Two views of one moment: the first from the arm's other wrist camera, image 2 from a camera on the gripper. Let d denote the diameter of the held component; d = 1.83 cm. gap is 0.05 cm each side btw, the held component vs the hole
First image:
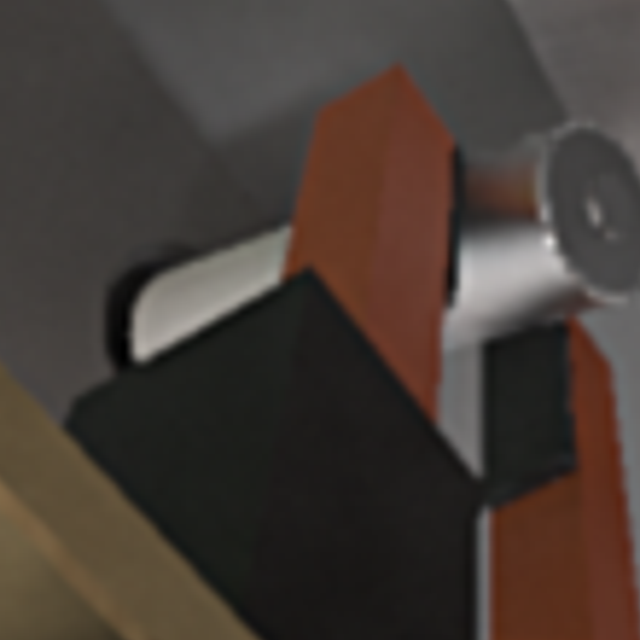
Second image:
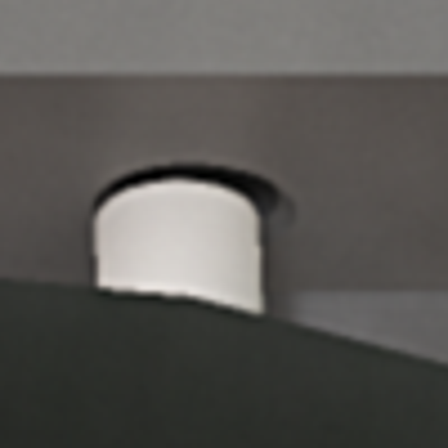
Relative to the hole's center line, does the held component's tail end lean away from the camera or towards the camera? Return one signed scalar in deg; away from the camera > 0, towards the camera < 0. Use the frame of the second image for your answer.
-2
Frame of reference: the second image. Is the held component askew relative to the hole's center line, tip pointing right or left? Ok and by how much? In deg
left, 3 degrees
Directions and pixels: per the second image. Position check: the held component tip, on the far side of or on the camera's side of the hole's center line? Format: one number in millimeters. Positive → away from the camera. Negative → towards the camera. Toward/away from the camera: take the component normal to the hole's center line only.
0
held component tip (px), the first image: (193, 342)
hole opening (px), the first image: (178, 332)
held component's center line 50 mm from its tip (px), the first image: (490, 246)
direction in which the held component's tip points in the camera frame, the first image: [-0.74, 0.22, 0.63]
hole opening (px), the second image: (195, 213)
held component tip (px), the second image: (177, 219)
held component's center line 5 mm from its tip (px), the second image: (178, 259)
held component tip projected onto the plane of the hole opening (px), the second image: (177, 214)
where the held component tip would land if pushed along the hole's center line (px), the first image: (190, 343)
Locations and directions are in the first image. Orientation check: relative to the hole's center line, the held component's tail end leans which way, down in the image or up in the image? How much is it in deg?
up, 1 degree
